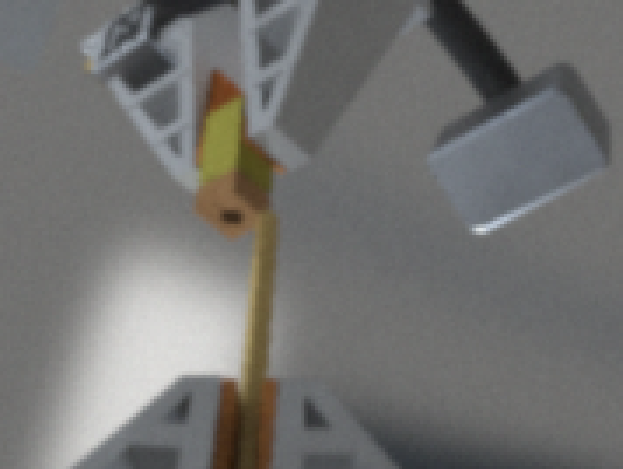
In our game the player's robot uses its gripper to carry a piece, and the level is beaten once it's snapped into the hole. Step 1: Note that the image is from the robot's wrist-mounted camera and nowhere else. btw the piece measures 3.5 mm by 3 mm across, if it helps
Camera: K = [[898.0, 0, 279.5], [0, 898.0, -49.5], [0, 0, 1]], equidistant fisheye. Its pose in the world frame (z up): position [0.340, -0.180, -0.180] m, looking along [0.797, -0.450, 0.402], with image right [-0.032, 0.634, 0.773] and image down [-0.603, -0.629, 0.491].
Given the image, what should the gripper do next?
Tilt the piece's rear end 6° farther from the camera, pivoting on its leading end. Twist it 15° counterclockwise, as seen from its rear end. Move the piece 6 mm left and 4 mm farther from the camera. Then guide it straight in.
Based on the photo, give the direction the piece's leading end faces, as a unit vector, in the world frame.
[0.98, -0.08, 0.17]
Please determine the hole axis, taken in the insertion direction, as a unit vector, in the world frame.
[1.00, 0.00, 0.10]
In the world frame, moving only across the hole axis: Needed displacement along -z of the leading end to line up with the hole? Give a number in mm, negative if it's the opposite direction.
2
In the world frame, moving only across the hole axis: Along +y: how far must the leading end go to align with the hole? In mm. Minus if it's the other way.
-7
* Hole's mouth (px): (232, 216)
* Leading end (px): (268, 216)
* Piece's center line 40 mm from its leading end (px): (249, 434)
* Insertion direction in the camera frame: [0.04, -0.55, 0.83]
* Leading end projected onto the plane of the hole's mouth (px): (269, 203)
